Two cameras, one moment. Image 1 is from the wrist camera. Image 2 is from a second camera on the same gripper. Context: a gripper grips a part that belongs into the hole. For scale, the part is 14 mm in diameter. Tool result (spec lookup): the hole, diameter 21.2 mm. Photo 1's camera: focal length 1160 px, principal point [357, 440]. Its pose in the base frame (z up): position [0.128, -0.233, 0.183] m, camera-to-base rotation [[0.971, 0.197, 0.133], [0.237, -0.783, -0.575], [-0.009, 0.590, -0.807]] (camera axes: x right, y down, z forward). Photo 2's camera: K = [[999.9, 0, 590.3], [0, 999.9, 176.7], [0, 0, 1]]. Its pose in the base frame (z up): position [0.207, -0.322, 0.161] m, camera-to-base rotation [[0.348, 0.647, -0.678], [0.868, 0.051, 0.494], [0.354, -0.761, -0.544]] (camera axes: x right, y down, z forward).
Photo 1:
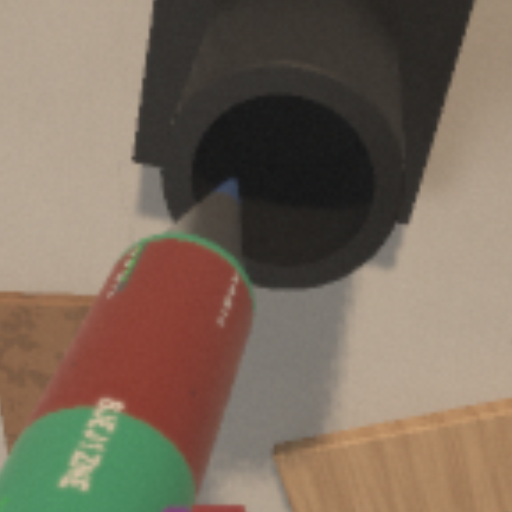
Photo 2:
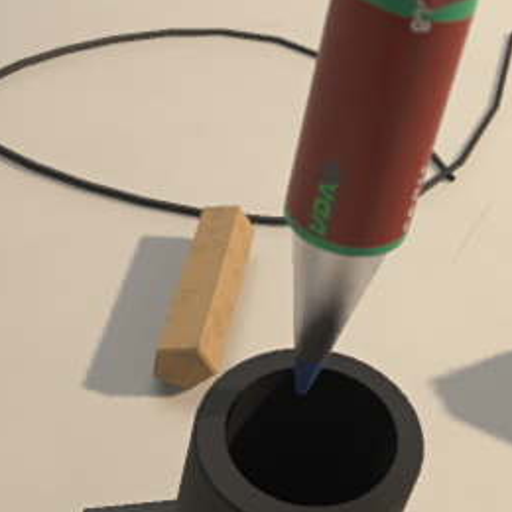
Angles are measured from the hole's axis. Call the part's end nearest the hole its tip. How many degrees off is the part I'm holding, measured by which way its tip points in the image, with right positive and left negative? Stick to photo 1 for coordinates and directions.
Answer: 4°
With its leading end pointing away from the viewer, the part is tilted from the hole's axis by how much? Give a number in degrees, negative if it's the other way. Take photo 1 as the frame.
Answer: 0
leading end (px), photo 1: [232, 184]
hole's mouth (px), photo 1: [282, 184]
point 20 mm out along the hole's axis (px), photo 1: [270, 265]
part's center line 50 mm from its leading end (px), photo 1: [125, 432]
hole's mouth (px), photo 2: [314, 432]
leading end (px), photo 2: [301, 390]
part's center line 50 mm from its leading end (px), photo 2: [391, 47]
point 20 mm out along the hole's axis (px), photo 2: [350, 322]
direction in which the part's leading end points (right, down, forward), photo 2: [-0.33, 0.81, 0.49]
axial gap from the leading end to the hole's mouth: 1 mm
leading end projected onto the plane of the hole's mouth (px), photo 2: [299, 396]
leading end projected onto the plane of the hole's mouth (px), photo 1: [232, 180]
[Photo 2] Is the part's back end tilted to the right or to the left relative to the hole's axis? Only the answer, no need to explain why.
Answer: left
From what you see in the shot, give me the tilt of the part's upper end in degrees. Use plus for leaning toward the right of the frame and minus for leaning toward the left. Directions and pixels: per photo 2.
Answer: -2°
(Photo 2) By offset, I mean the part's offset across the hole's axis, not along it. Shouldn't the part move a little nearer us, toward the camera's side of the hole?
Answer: Yes
